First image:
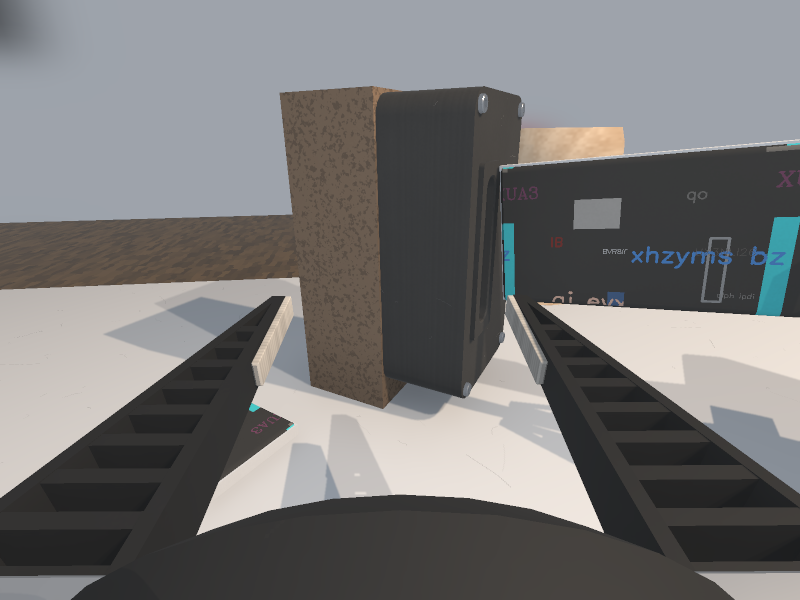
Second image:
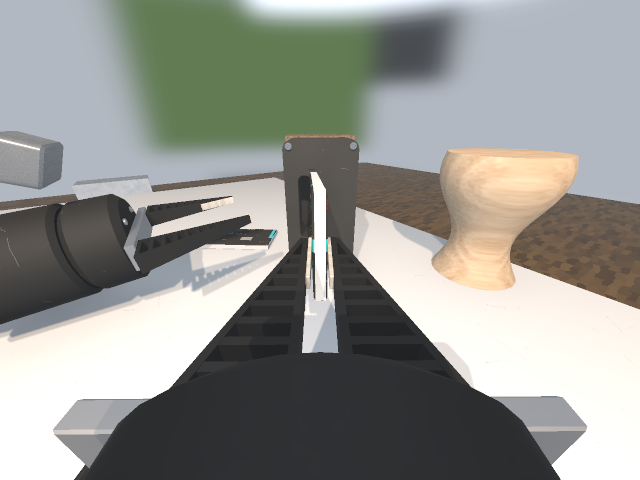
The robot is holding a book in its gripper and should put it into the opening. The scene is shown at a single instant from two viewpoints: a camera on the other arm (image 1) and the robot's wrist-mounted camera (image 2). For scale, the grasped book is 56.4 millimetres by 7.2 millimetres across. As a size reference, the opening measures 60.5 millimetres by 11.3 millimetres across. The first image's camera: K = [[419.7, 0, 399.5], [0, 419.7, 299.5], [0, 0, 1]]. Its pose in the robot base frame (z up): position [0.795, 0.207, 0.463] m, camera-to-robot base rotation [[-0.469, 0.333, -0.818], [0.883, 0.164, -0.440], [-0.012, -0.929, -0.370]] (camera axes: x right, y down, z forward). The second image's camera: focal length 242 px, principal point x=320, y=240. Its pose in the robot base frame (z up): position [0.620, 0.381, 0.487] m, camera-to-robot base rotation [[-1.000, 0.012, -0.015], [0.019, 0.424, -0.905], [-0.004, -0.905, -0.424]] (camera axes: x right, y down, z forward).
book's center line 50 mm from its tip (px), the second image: x=315, y=216
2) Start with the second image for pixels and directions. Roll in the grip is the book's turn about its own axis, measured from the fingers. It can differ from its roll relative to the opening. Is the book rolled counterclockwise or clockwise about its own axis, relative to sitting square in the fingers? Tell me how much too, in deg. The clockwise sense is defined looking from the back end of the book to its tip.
0 degrees
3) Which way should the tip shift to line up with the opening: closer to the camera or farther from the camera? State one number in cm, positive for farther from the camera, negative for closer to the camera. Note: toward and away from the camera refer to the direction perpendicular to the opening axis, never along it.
0.6
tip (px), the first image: x=502, y=236
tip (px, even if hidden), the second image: x=314, y=203
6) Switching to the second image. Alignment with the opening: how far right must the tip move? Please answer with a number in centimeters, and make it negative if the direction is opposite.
-0.8
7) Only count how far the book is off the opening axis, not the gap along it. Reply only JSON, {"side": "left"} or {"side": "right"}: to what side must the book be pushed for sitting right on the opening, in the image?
{"side": "left"}
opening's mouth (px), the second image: x=305, y=208
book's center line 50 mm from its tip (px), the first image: x=640, y=234
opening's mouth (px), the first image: x=487, y=253
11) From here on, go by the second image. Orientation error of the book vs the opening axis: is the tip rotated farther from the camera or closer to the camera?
farther
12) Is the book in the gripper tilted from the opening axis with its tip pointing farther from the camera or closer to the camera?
farther
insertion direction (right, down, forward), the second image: [-0.02, -0.42, 0.91]
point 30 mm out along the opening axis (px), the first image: x=564, y=262
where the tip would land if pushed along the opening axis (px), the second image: x=314, y=202
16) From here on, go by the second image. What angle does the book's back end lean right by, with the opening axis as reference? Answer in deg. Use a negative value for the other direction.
1
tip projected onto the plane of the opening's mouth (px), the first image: x=494, y=235
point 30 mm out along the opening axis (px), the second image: x=304, y=219
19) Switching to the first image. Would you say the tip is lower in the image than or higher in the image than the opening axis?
higher
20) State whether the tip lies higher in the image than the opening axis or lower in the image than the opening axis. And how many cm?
higher, 0.8 cm
